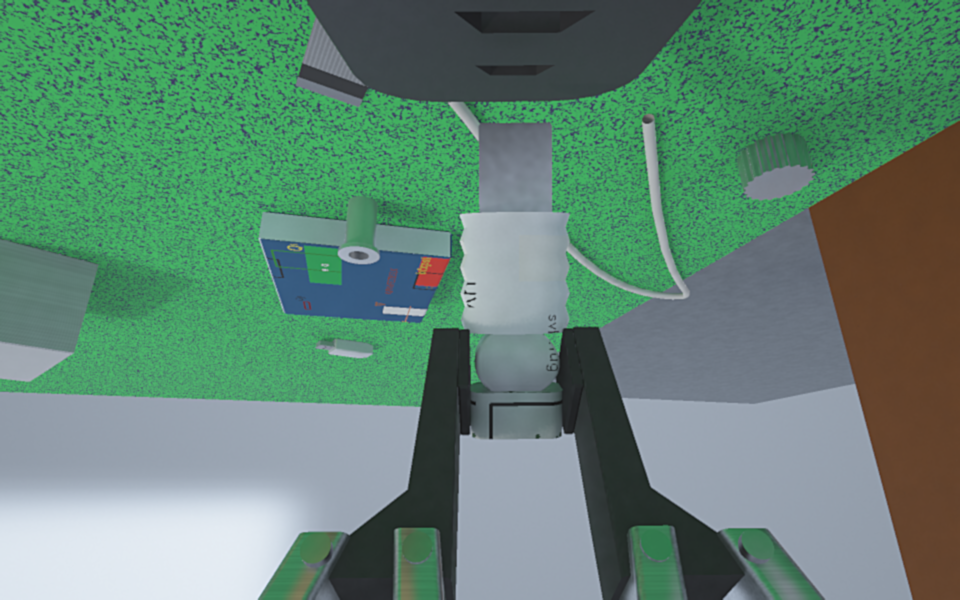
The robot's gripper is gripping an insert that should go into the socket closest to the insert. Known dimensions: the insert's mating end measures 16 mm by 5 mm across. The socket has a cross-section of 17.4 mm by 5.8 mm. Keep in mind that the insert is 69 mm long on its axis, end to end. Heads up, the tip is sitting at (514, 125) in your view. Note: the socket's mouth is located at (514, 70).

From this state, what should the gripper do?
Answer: It's lined up and straight, so guide it straight in.
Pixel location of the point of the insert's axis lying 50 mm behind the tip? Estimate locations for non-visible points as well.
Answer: (515, 347)
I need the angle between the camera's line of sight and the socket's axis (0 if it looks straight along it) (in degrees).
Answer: 69.3°
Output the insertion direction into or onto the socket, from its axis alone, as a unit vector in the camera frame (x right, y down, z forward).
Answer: [-0.01, -1.00, -0.06]
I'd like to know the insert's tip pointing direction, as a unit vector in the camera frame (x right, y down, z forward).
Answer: [-0.01, -1.00, -0.06]
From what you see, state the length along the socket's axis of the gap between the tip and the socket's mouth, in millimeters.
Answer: 12.1 mm
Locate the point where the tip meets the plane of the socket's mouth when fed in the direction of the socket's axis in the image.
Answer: (514, 70)
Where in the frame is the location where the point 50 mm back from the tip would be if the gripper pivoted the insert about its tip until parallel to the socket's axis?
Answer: (515, 347)
